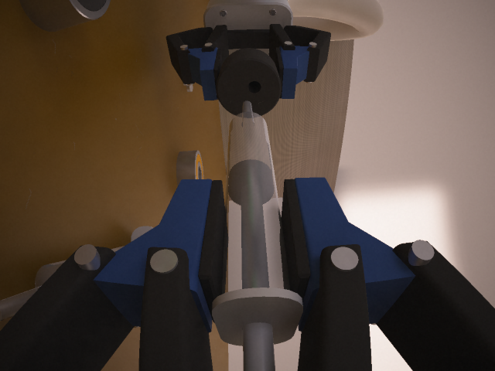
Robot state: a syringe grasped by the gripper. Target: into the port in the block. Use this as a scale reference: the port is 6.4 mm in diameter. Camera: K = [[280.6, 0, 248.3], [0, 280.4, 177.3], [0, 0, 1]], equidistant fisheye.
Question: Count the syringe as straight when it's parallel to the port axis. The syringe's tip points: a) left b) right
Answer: a
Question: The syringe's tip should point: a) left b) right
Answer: b
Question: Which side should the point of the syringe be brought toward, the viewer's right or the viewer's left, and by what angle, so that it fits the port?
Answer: The viewer's right, 2°
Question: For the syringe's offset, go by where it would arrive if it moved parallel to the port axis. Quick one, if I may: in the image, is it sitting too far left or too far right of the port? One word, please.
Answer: left
